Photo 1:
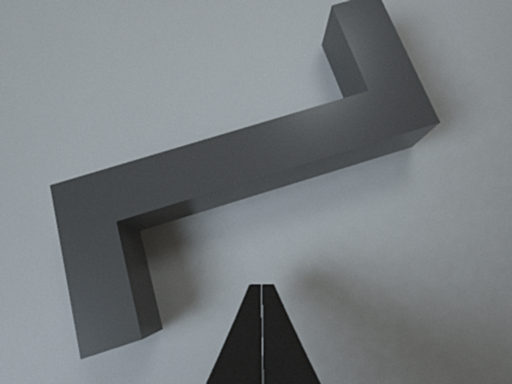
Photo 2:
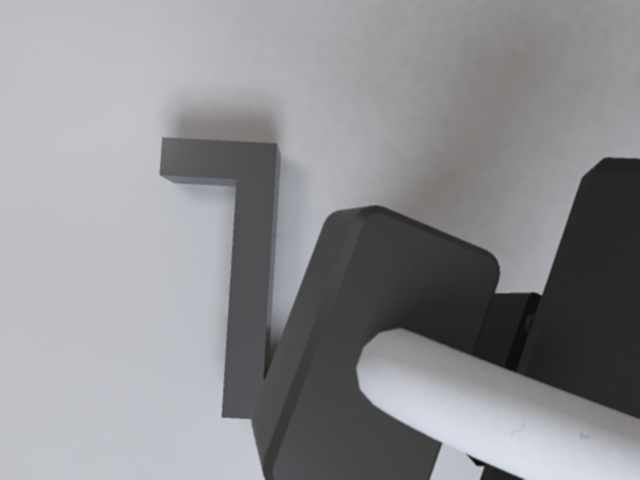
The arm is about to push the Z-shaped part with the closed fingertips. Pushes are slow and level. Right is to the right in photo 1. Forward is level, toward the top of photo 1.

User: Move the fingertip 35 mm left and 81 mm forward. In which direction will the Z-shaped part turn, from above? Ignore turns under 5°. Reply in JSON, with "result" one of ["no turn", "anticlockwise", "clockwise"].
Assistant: {"result": "clockwise"}

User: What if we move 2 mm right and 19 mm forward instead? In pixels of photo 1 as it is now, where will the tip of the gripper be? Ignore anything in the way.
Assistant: (267, 231)

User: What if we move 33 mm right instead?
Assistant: (373, 295)

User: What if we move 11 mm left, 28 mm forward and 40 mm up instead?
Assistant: (209, 159)

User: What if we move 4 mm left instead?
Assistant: (249, 295)
